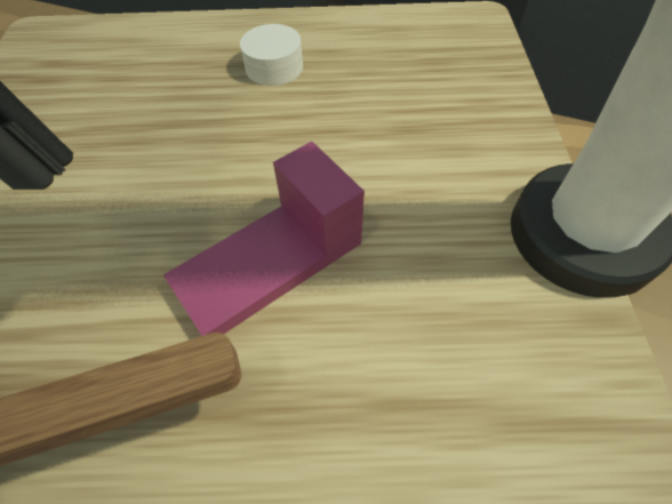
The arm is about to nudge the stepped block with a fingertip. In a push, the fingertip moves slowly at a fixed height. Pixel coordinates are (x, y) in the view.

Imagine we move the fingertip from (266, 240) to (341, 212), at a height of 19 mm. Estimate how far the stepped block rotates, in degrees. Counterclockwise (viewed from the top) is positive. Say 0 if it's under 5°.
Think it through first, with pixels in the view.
In the view, it goes mostly right.
The center of mass is at (289, 232).
The push's line passes through the center of mass.
Pushing right, through the center of mass, slides it with almost no turn.
Answer: 0
